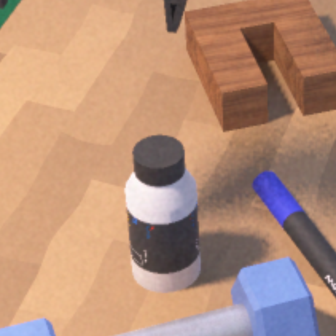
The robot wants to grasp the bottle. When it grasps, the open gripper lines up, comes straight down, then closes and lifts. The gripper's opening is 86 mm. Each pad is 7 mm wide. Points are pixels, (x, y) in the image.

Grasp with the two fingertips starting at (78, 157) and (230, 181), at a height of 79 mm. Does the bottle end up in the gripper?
Yes
